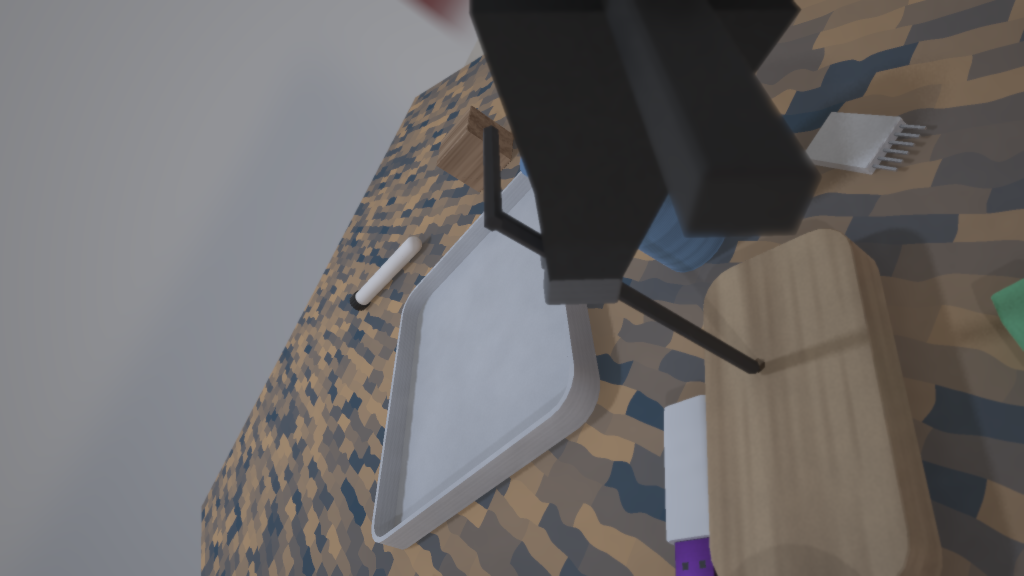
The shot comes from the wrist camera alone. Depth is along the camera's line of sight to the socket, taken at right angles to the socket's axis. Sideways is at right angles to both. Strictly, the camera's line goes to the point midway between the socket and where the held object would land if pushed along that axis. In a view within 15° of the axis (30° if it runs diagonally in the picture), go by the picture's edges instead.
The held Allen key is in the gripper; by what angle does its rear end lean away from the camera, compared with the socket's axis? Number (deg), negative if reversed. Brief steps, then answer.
If it were straight, the held Allen key would be seen about 42° from end-on
It's seen about 39° from end-on
Its rear end leans 42 - 39 = 3° toward the camera, so its tip points away from the camera
Answer: -3
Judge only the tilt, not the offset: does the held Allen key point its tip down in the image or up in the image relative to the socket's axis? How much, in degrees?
Up, 1 degree
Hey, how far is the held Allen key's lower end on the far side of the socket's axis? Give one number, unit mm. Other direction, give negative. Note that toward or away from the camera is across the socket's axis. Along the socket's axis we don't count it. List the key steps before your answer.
Tip at (754,368), socket at (758,365)
Gap along the axis ≈ 1.9 mm
Pushed straight in, it lands at (758,371)
Its miss has a component of 3.7 px toward the camera
Scale that way ≈ 3.18 px/mm
Offset = 3.7 / 3.18 = 1.2 mm
Answer: -1.2
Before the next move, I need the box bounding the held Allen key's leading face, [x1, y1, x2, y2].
[747, 362, 760, 374]
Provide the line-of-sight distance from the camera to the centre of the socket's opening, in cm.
16.9 cm
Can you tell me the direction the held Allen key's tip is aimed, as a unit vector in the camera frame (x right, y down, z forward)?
[0.78, 0.41, 0.48]
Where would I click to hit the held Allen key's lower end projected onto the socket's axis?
(753,362)
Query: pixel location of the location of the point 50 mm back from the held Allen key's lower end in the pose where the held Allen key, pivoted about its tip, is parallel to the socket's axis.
(613,280)
